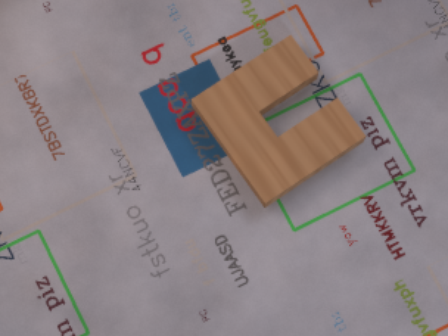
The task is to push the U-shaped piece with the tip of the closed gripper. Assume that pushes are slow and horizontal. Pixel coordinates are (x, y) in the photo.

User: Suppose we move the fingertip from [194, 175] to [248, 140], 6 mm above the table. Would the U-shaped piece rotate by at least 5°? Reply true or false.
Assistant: false
